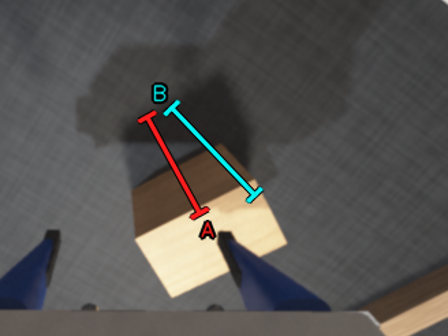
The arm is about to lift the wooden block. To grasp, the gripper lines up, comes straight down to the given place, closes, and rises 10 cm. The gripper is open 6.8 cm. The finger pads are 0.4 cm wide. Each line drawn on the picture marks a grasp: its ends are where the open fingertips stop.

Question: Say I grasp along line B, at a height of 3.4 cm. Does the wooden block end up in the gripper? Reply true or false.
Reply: false
